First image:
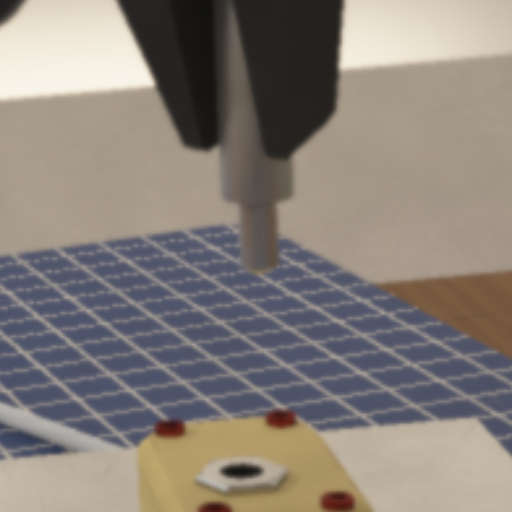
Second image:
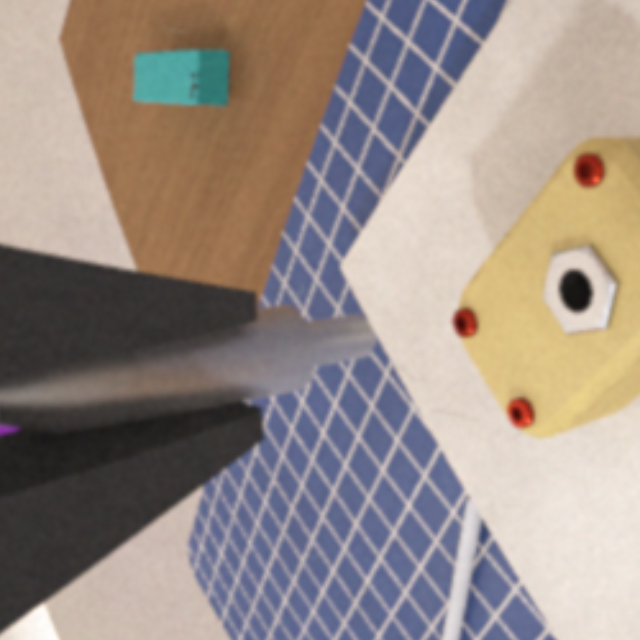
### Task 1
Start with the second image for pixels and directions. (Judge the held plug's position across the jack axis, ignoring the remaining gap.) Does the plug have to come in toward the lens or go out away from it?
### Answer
in
